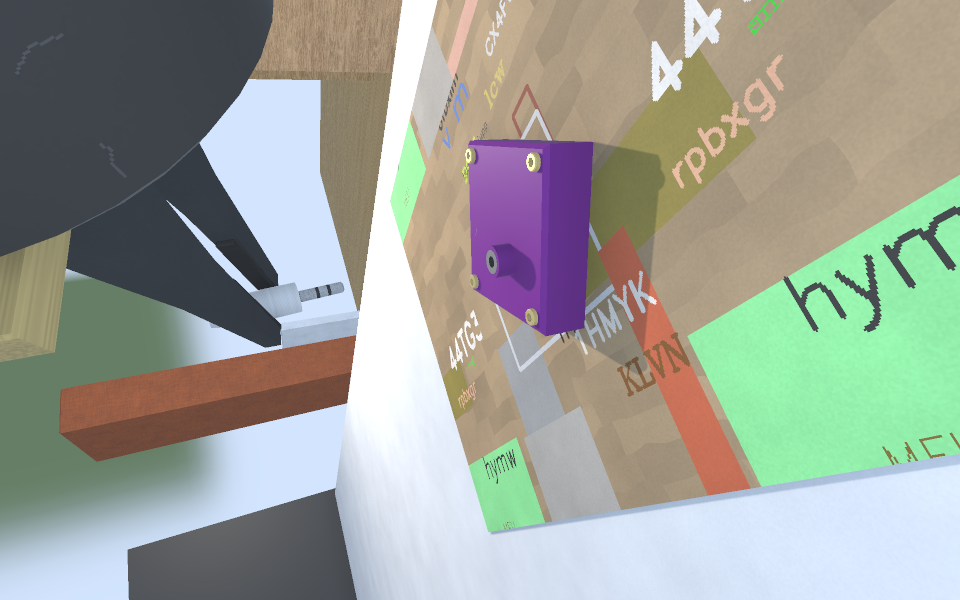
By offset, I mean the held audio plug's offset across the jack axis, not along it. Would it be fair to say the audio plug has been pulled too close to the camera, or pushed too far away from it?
pushed
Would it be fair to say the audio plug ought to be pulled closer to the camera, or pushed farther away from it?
pulled
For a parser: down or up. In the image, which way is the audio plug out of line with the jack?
down
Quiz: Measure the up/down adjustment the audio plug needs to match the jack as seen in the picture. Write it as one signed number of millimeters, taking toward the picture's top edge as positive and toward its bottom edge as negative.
+1 mm
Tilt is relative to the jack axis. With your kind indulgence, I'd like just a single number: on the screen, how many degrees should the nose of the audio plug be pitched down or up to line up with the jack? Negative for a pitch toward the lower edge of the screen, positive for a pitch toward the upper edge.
-5°
